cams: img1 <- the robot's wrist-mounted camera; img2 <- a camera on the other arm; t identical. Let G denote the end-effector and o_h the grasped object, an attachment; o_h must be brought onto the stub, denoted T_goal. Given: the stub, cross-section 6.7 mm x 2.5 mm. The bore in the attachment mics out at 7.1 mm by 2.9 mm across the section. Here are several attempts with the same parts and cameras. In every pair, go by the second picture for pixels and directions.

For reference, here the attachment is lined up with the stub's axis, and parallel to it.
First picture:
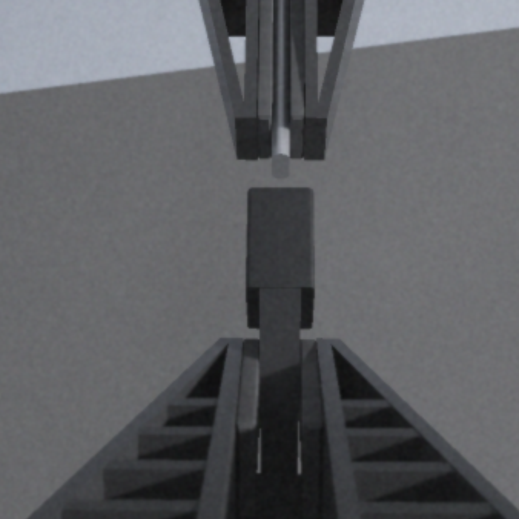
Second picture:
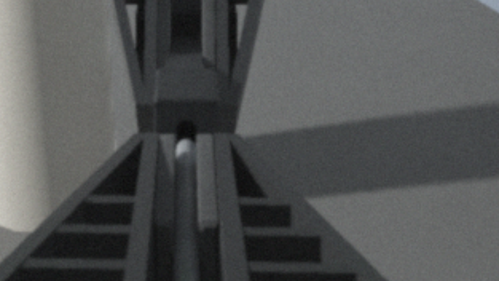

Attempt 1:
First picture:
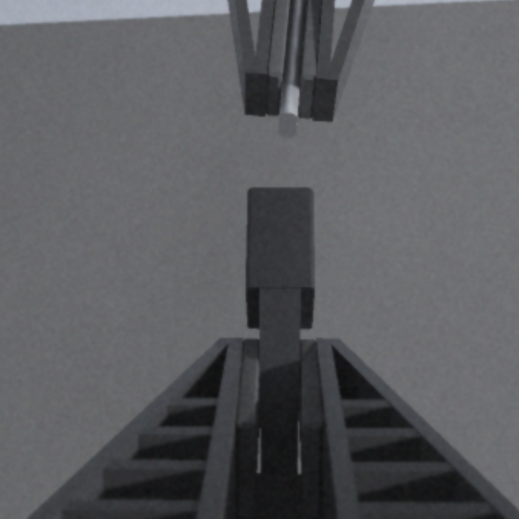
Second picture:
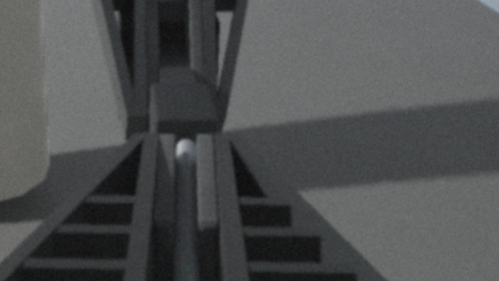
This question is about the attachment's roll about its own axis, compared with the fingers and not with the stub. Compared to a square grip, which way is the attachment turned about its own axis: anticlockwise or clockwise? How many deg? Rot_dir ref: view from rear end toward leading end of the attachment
0 degrees
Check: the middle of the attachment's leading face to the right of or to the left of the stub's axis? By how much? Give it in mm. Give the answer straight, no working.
Left, 0.1 mm
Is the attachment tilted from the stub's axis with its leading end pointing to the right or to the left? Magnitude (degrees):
Right, 4 degrees
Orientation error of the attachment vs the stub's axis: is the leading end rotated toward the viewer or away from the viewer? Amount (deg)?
Away, 3 degrees
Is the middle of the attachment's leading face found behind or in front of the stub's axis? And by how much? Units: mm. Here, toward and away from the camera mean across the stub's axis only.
Behind, 4.2 mm
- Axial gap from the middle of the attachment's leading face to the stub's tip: 11.5 mm

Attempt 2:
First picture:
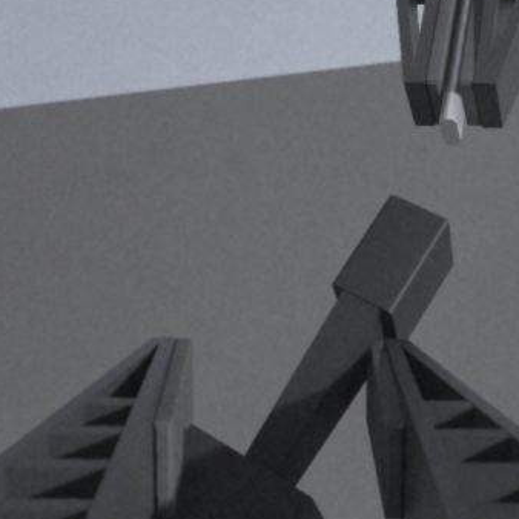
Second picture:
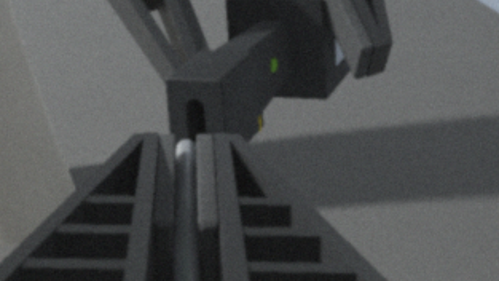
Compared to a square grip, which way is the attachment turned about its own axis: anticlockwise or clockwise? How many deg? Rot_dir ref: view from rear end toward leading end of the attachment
Anticlockwise, 12 degrees
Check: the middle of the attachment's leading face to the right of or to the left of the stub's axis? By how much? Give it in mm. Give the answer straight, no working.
Right, 1.4 mm
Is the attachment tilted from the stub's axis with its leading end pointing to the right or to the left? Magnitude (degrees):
Left, 21 degrees
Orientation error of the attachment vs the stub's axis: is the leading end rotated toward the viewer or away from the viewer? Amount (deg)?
Away, 1 degree
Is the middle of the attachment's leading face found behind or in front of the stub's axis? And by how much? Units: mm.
In front, 0.2 mm
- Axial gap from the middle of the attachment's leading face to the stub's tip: 16.1 mm
